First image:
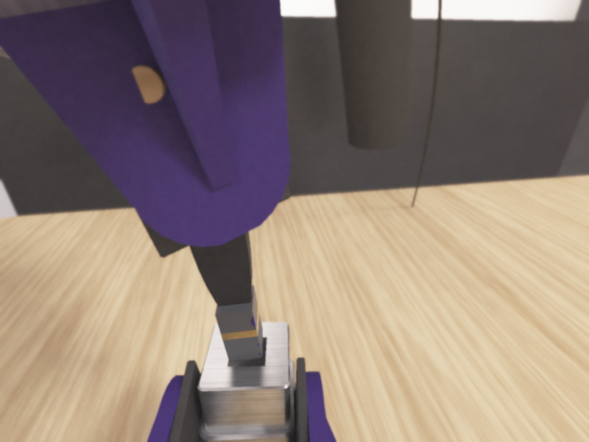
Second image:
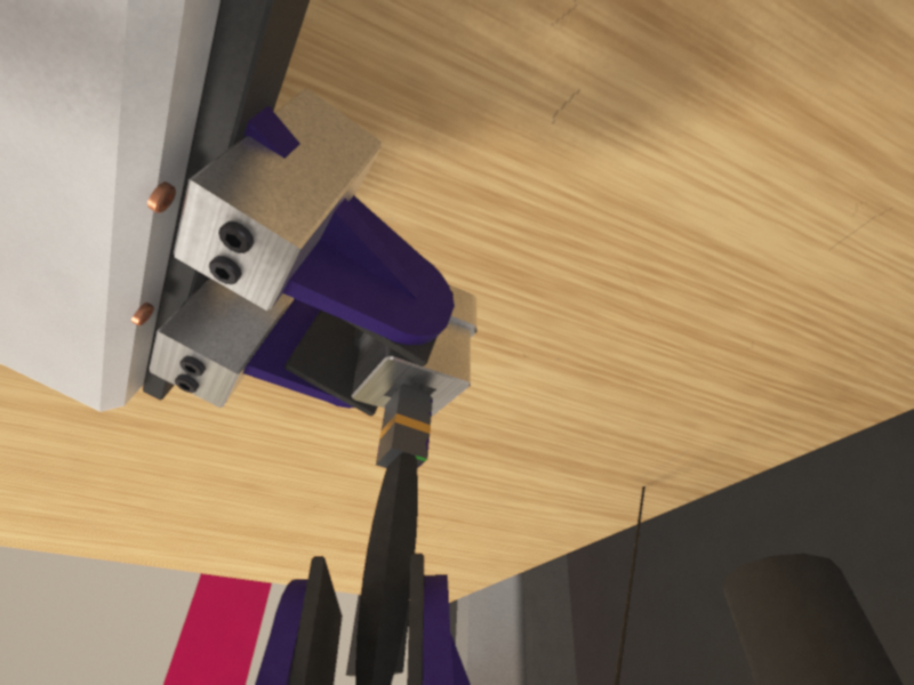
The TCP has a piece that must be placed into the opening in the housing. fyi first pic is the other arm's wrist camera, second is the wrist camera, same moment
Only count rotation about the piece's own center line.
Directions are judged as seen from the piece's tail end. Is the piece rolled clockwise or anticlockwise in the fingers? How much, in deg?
28 deg clockwise

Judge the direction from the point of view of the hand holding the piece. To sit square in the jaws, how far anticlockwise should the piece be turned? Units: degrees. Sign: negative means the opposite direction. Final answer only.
28

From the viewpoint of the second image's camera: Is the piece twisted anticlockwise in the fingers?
no
